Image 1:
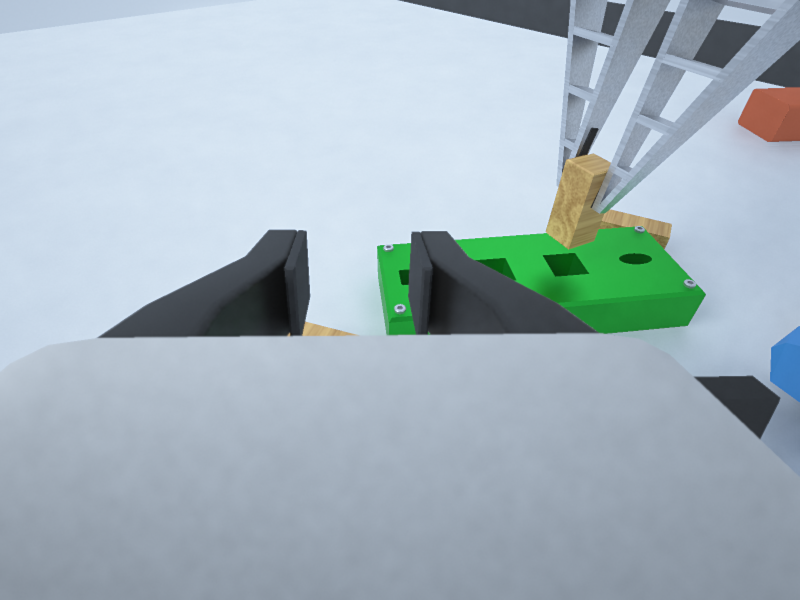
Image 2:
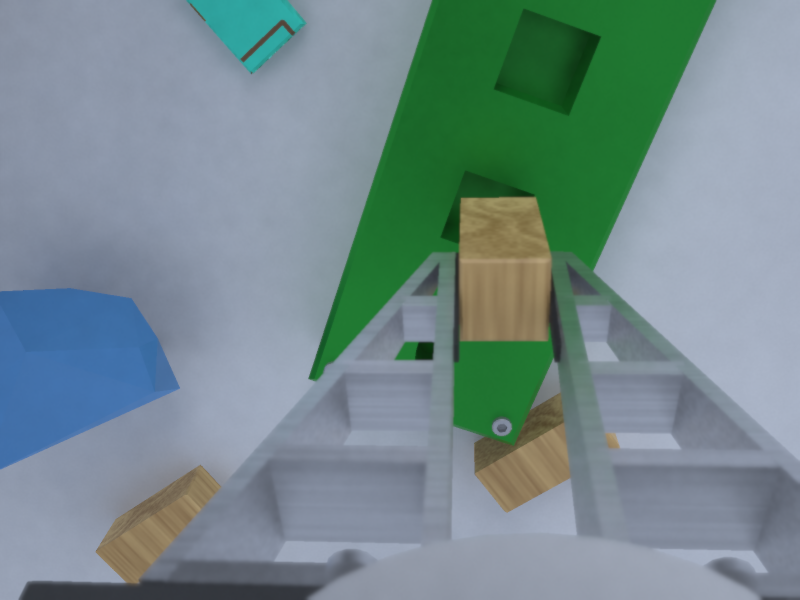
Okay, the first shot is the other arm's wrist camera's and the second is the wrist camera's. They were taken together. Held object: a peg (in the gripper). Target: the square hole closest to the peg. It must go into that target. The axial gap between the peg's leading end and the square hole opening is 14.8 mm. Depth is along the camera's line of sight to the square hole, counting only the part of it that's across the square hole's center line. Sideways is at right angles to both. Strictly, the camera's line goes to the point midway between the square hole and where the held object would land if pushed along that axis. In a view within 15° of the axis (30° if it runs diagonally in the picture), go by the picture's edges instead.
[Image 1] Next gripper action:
Turn the peg 20° clockwise, as seen from its rear end. Shift the peg 1.9 mm right. Then push it straight in.
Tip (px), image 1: (569, 237)
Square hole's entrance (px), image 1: (565, 264)
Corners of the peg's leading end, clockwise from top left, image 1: (546, 233), (569, 226), (591, 241), (568, 249)
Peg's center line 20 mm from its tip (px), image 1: (581, 198)
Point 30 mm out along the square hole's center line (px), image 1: (581, 210)
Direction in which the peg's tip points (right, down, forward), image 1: [-0.04, 0.75, 0.66]
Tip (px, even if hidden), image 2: (497, 232)
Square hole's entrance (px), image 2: (486, 216)
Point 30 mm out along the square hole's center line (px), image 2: (491, 259)
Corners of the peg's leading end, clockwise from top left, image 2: (463, 199), (532, 199), (530, 263), (463, 263)
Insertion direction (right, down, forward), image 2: [0.06, -0.38, 0.92]
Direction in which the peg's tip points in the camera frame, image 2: [0.07, -0.41, 0.91]
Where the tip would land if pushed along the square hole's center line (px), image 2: (494, 213)
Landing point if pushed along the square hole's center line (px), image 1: (561, 262)

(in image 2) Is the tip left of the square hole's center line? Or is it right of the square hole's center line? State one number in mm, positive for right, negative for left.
+1.9
